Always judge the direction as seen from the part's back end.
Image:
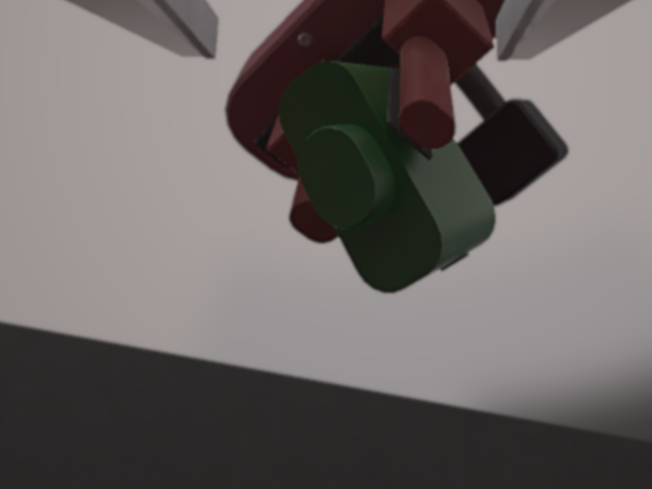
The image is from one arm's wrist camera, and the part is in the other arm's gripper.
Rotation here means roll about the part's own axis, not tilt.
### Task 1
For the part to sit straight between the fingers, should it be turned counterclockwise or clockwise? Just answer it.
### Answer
clockwise
